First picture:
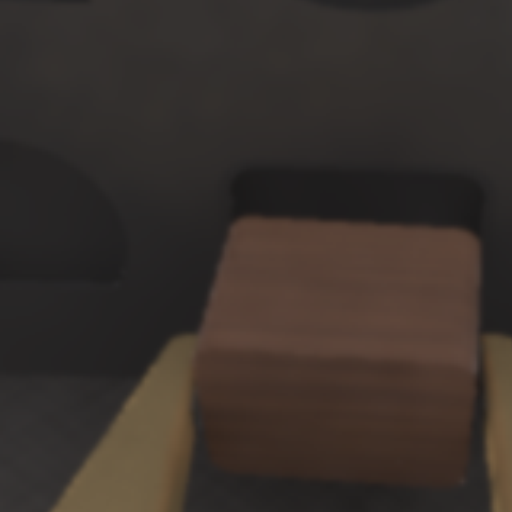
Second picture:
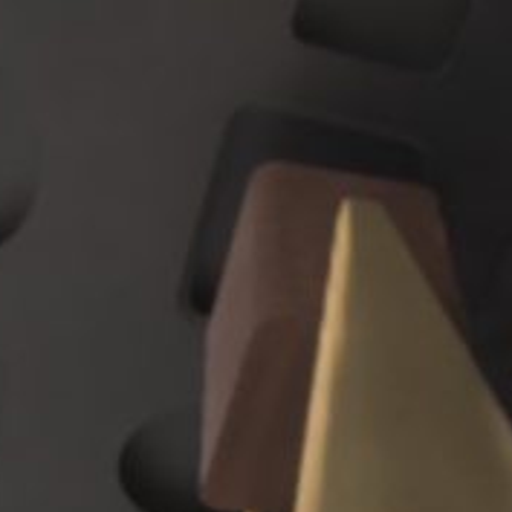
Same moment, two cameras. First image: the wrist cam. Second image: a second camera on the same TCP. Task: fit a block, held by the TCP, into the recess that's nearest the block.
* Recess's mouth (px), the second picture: (301, 238)
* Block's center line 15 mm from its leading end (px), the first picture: (344, 356)
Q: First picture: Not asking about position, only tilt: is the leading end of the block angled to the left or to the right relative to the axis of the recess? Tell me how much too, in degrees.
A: 5.5° right
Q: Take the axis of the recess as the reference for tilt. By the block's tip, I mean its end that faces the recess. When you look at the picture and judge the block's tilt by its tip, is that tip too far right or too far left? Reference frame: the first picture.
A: The tip is too far right.
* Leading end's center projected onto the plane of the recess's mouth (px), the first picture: (356, 257)
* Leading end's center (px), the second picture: (316, 274)
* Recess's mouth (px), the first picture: (355, 247)
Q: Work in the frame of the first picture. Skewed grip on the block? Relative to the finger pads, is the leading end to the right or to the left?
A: Right
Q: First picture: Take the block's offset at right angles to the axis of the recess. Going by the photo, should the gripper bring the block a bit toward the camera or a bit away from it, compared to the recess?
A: A bit toward the camera, 2.0 mm.
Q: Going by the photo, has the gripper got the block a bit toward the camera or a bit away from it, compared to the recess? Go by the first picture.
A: A bit away from the camera, 2.0 mm.
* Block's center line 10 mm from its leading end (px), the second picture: (320, 324)
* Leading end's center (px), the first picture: (355, 289)
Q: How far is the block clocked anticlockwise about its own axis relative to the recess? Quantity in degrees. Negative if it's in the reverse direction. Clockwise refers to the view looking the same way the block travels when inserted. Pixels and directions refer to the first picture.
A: 2.5
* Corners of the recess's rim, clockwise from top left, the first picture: (228, 168), (488, 177), (468, 317), (237, 310)
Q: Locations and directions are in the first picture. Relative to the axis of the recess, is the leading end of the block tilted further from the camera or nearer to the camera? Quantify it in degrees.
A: 2.7° nearer
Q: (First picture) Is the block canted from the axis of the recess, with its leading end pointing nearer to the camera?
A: Yes
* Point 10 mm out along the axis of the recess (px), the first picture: (355, 286)
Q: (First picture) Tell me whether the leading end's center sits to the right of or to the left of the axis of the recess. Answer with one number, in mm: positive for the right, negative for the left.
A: 0.0
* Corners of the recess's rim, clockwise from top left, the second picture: (245, 104), (433, 151), (348, 349), (182, 316)
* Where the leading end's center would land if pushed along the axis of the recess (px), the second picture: (314, 240)
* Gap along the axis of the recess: 8.4 mm
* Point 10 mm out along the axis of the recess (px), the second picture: (303, 278)
